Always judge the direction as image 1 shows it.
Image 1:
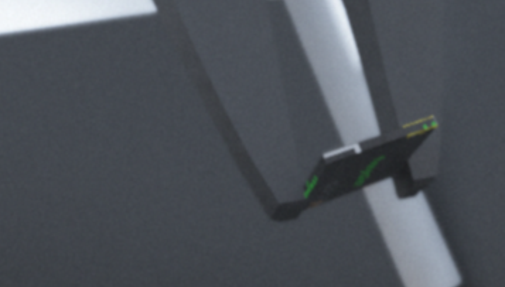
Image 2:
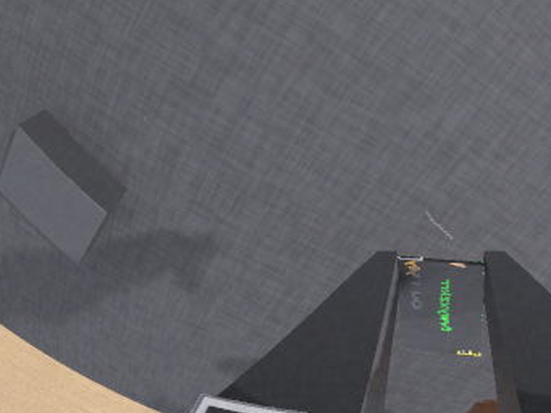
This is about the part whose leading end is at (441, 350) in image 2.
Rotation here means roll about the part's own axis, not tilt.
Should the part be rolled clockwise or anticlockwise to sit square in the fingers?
clockwise
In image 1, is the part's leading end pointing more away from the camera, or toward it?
toward
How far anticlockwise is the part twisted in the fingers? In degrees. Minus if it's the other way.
10
